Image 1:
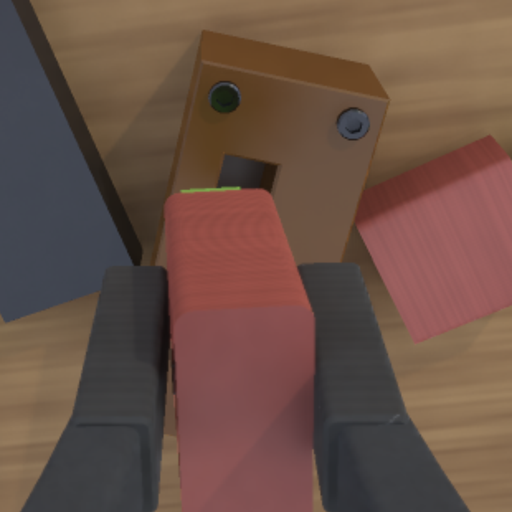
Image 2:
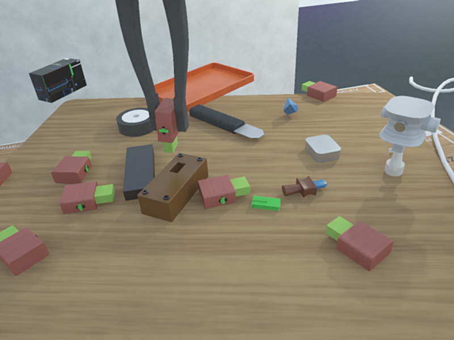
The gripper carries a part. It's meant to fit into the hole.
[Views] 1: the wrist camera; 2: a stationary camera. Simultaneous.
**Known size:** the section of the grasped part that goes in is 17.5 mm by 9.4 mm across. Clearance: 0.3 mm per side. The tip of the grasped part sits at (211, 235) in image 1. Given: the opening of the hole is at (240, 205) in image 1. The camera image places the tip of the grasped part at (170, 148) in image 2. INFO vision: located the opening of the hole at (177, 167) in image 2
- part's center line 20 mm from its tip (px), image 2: (169, 131)
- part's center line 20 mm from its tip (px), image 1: (222, 297)
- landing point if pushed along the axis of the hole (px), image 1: (211, 187)
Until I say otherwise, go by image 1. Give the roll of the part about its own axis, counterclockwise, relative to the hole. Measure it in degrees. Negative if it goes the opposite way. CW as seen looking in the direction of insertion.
14
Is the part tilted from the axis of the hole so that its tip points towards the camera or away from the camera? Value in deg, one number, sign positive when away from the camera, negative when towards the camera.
-1
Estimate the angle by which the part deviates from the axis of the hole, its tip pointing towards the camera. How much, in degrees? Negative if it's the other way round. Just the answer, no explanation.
1
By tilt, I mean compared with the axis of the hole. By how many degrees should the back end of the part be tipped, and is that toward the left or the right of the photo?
5°, toward the left.
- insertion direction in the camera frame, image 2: [0.05, 0.82, 0.57]
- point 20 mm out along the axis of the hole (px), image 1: (244, 254)
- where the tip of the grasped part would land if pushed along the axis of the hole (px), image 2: (173, 164)
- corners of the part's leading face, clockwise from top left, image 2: (168, 143), (177, 144), (172, 153), (164, 152)
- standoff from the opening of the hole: 20 mm
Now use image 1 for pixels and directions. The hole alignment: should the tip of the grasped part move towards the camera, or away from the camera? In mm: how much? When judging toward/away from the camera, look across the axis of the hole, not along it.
4 mm away
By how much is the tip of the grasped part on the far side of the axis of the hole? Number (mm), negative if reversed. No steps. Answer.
-4
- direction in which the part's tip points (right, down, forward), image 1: [-0.03, -0.33, 0.94]
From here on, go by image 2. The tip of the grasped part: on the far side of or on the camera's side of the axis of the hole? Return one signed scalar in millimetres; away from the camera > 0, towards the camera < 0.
5
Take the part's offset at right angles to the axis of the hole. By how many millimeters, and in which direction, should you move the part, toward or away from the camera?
5 mm toward the camera
